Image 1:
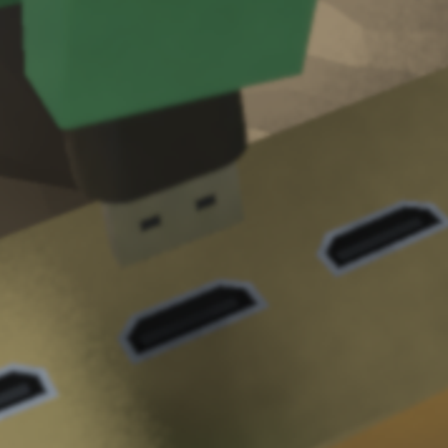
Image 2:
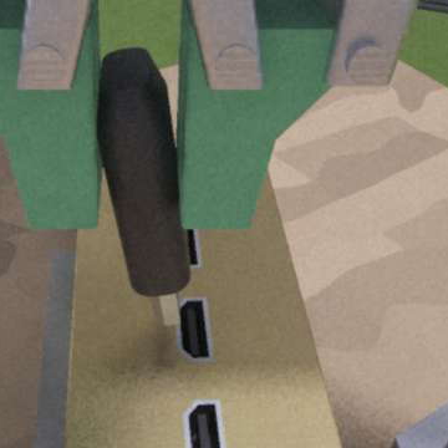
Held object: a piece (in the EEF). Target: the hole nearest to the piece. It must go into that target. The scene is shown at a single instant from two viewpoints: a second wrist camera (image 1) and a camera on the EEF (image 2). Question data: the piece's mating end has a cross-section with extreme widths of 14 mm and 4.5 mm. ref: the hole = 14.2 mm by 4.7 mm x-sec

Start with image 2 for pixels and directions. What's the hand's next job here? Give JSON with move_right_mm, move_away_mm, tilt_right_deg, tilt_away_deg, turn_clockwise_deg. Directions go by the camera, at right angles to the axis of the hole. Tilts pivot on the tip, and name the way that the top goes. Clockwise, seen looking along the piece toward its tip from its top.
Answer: {"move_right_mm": 5.1, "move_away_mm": -1.1, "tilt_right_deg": 8, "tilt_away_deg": 1, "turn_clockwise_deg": -1}

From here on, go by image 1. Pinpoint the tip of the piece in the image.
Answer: [175, 235]

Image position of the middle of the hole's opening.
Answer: [188, 316]

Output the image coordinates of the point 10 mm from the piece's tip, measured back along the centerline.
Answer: [160, 155]

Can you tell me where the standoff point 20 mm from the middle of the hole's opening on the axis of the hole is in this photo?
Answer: [171, 170]

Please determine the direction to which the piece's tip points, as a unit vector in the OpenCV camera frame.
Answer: [0.18, 0.83, 0.53]

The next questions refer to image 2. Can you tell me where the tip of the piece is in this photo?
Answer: [166, 297]

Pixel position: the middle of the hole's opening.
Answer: [193, 328]

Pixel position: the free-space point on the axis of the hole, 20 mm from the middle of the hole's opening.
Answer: [198, 247]

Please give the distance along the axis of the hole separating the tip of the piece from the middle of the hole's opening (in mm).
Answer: 6.9 mm

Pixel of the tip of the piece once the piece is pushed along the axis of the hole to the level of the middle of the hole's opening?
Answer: [166, 322]

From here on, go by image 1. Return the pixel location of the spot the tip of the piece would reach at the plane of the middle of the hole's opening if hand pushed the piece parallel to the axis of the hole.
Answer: [181, 281]

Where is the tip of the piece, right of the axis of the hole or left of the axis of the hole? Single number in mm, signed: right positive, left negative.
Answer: -0.3

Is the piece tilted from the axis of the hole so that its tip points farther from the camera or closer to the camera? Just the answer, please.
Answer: closer

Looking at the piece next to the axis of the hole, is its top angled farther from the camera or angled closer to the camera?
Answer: farther
